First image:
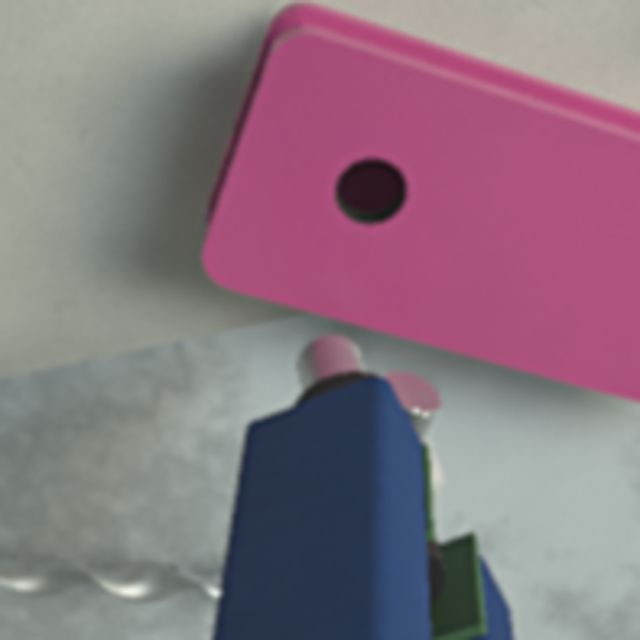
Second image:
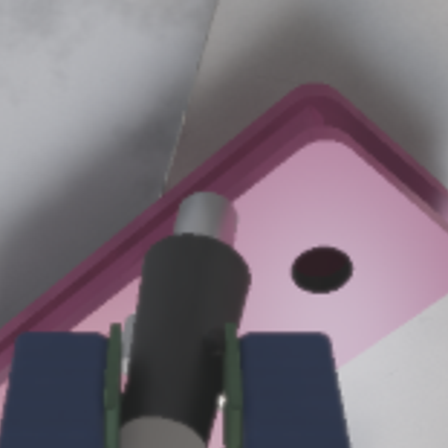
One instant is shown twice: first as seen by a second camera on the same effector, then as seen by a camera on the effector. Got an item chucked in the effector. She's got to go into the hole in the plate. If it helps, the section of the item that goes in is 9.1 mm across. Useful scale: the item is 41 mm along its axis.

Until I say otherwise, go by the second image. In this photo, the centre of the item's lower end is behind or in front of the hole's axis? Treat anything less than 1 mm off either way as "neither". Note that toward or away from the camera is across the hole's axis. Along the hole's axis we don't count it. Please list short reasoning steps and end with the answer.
The second image: tip at [208, 213], hole at [321, 270]
The first image: tip at [327, 360], hole at [371, 191]
Let g be the gap along the axis, d the offset away from the second image's camera, and s the offset to the right in the second image
s ≈ -16.6 mm
In the second image it looks -10.6 mm out along the axis: 0.67 g + 0.74 d + 0.05 s = -10.6
In the first image it looks -10.7 mm across the axis (right is positive): 0.93 d - 0.36 s = -10.7
Solving: g = 5.2 mm, d = -17.9 mm
=> In front
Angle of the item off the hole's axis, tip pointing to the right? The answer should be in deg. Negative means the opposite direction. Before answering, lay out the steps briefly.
Tip at [208, 213]
30 mm back along its center line: [176, 372]
If it were straight, that would be at [214, 362]
The difference has a component of 40.1 px to the left
At about 7.71 px/mm, that's 40.1 / 7.71 = 5.2 mm
Its tail end leans asin(5.2 / 30) = 10° that way, so its tip points to the right
=> +10
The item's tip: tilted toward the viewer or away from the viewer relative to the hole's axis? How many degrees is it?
3 degrees toward
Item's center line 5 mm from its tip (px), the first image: [334, 382]
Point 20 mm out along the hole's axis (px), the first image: [384, 258]
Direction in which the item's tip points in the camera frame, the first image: [-0.23, -0.49, 0.84]
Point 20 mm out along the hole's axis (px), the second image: [336, 363]
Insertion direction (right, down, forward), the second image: [0.00, -0.52, 0.85]
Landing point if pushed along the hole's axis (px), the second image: [207, 193]
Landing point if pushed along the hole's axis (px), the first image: [325, 342]
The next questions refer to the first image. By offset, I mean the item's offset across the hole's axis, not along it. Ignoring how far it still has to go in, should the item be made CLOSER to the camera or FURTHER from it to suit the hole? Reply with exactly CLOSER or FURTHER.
CLOSER
